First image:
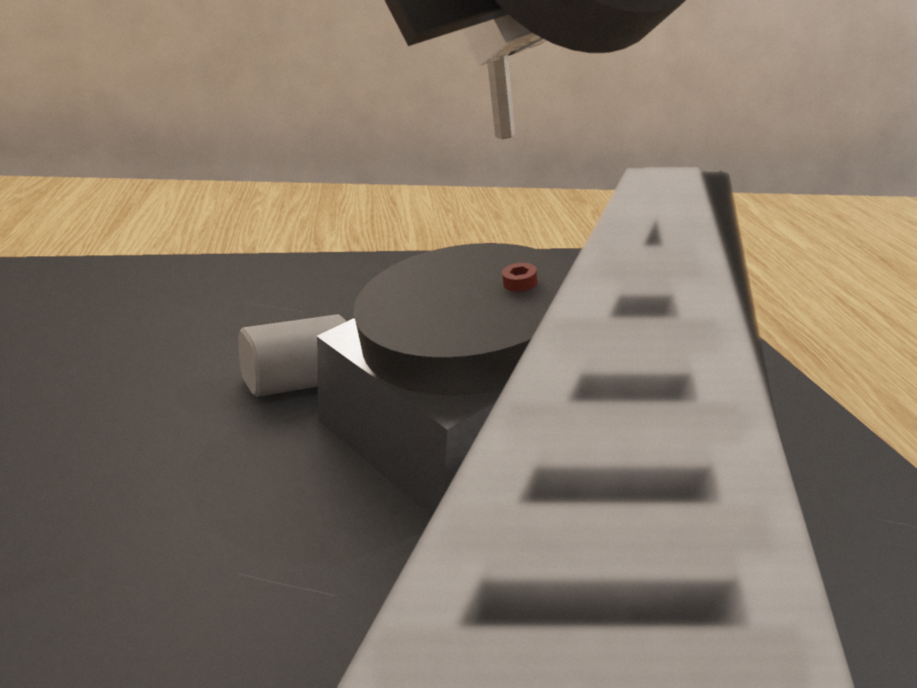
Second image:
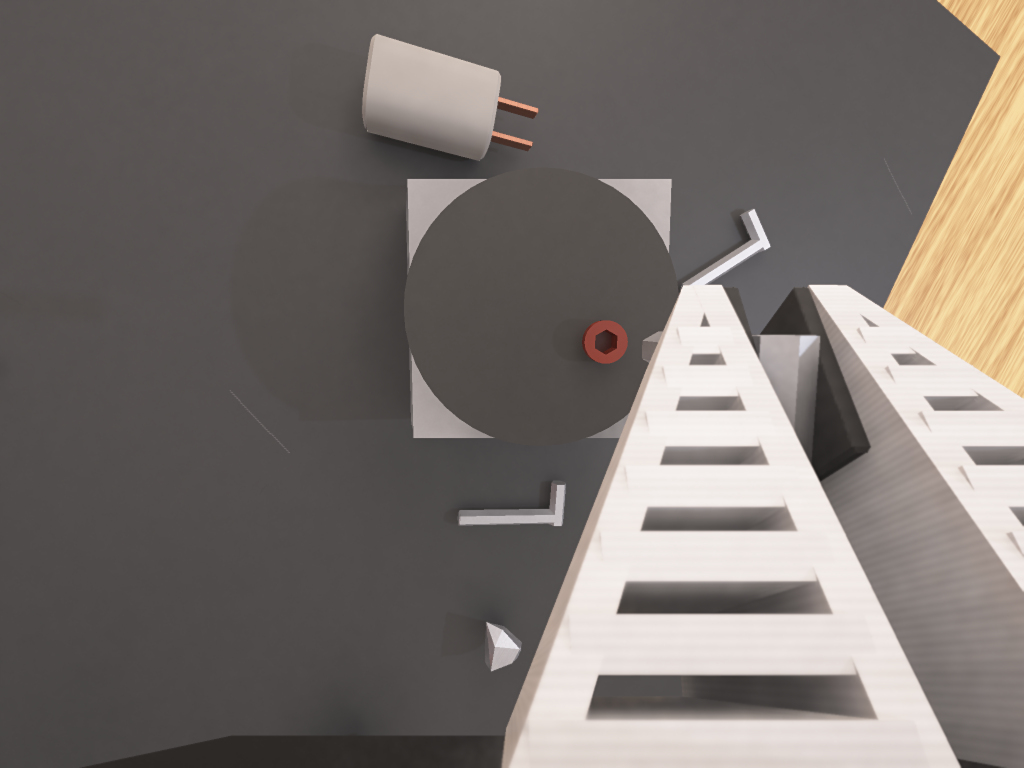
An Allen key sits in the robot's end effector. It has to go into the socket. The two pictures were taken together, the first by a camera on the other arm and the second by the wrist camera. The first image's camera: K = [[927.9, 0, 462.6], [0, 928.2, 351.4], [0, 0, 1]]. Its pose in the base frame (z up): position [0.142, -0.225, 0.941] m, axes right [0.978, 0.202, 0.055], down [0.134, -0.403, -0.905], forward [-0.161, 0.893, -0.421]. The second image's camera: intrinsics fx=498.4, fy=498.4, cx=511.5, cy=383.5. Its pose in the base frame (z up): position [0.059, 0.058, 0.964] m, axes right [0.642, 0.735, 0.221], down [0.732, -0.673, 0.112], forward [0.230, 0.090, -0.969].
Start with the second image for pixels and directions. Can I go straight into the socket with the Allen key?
Yes. It's lined up and straight, so slide it straight in.
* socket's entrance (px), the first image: (519, 270)
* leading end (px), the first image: (505, 136)
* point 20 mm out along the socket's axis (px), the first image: (514, 222)
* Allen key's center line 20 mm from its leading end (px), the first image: (499, 78)
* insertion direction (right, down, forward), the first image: [0.12, 0.84, 0.54]
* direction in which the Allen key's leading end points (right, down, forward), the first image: [0.12, 0.84, 0.54]
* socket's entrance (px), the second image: (606, 342)
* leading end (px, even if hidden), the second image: (657, 349)
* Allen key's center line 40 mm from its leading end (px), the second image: (757, 365)
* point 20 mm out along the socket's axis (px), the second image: (620, 344)
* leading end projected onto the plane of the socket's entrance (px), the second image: (606, 341)
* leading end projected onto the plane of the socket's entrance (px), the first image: (519, 270)
